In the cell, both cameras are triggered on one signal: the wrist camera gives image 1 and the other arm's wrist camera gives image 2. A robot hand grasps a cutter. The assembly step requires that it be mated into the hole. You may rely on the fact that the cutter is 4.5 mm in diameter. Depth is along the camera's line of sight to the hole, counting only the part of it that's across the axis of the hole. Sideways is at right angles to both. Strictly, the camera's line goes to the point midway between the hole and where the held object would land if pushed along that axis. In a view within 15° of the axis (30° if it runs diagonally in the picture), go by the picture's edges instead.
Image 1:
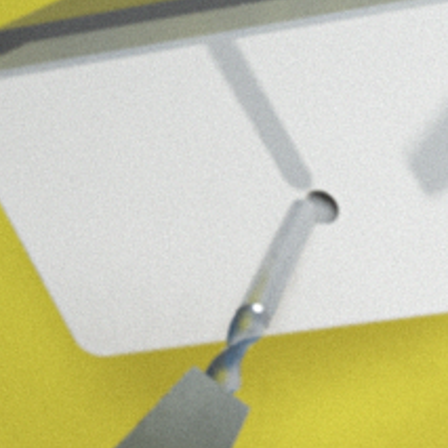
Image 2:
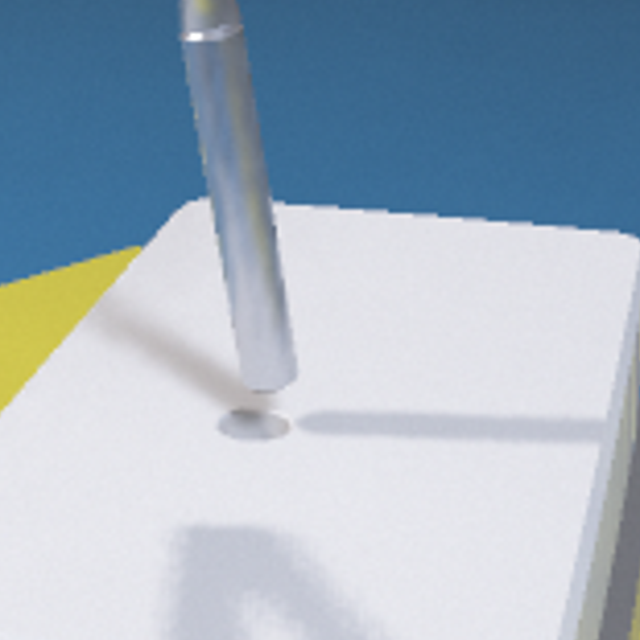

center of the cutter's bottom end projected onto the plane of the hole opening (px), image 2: (271, 422)
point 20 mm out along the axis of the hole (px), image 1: (266, 264)
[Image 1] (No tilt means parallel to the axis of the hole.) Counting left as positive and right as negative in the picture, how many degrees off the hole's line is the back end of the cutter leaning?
-9°
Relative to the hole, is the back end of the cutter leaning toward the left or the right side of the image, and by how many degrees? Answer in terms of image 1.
Toward the right side, 9 degrees
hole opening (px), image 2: (255, 424)
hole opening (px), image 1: (320, 207)
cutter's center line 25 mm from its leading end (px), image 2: (220, 79)
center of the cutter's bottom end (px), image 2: (271, 381)
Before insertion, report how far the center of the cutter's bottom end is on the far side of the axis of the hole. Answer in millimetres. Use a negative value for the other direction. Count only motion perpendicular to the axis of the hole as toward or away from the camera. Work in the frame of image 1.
-0.1
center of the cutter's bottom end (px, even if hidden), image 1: (304, 210)
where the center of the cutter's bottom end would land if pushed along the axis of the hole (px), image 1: (313, 201)
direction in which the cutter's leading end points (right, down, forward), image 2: [0.17, 0.84, 0.51]
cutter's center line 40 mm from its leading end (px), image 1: (228, 369)
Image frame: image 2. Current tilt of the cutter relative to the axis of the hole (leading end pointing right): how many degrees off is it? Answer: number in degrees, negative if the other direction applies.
8
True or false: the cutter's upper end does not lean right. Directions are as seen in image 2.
true
